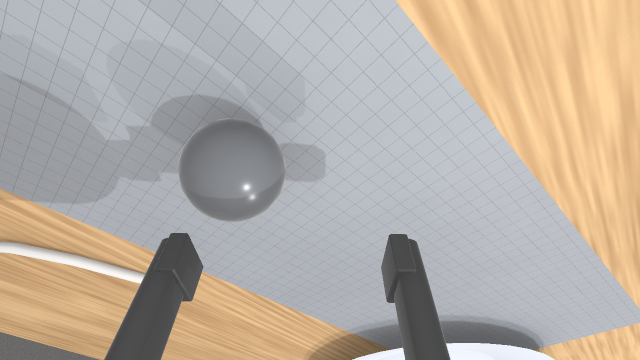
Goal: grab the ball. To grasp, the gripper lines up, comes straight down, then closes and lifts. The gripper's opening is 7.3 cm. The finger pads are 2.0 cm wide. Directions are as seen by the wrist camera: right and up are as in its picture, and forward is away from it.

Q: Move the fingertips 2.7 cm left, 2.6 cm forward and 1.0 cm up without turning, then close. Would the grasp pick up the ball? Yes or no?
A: No

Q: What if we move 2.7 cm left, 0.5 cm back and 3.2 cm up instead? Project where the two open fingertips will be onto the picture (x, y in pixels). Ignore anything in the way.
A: (120, 167) and (315, 168)

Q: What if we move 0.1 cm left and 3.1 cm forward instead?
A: (221, 236) and (369, 236)

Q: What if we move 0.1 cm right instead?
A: (198, 250) and (386, 251)

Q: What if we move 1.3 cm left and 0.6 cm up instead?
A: (164, 235) and (351, 236)

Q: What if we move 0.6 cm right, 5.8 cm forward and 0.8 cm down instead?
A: (247, 241) and (373, 241)

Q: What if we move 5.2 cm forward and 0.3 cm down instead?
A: (234, 234) and (364, 235)

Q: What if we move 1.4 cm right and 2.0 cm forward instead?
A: (246, 239) and (405, 240)
